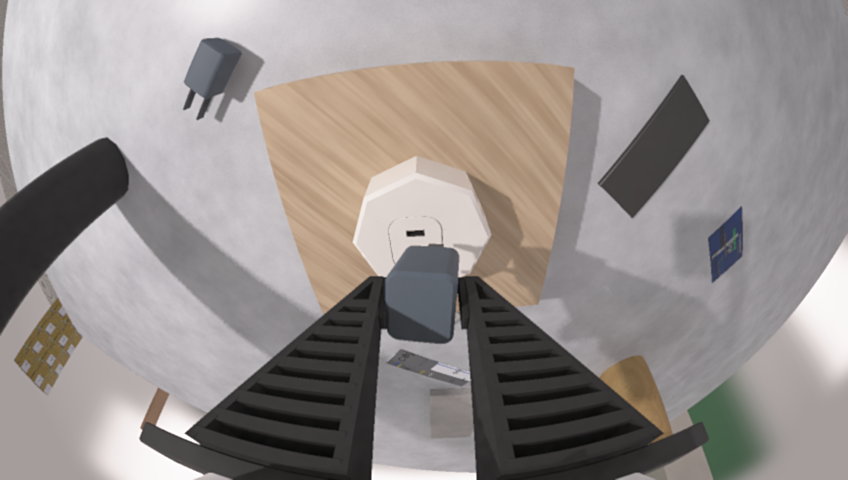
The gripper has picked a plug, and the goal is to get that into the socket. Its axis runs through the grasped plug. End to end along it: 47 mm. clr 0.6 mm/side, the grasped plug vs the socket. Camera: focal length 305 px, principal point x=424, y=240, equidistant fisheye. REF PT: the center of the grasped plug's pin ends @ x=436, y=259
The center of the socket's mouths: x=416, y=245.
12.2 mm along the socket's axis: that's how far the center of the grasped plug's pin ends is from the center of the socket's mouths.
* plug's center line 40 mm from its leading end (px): x=423, y=300
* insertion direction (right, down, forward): [0.00, -0.57, 0.82]
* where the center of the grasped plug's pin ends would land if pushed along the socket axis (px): x=435, y=243
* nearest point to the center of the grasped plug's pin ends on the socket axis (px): x=416, y=261
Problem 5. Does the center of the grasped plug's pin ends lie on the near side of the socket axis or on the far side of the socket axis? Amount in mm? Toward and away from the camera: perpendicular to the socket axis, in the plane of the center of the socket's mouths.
near side, 1 mm
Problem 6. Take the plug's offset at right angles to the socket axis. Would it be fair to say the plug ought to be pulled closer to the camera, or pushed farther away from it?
pushed
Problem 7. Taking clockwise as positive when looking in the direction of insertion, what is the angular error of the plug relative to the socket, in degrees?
4°
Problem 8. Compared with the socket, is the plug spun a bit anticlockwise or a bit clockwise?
clockwise
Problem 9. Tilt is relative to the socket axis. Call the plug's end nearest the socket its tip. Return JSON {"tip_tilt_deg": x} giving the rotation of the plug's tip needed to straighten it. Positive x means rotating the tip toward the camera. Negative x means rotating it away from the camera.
{"tip_tilt_deg": 21}
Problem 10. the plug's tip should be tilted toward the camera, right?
yes
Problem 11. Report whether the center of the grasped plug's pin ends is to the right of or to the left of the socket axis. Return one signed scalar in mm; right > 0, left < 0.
8
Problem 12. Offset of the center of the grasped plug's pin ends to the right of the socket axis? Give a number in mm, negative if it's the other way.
8
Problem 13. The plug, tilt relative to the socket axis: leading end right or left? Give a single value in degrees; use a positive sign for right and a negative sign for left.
7
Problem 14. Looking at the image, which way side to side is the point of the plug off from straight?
Right
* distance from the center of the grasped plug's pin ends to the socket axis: 8 mm
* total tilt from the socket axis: 22°
